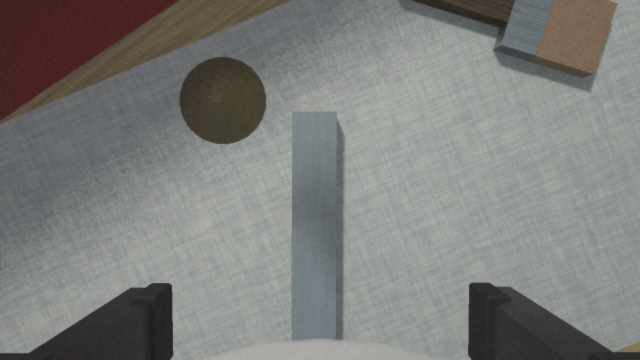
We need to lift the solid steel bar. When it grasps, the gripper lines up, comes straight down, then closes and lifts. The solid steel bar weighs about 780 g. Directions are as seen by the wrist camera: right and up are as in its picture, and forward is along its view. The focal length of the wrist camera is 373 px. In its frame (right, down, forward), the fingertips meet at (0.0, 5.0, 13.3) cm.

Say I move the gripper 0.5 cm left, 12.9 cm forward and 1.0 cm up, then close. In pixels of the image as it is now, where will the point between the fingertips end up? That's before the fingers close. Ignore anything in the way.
(312, 237)

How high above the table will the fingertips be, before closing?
2.3 cm

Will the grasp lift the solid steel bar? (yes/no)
no
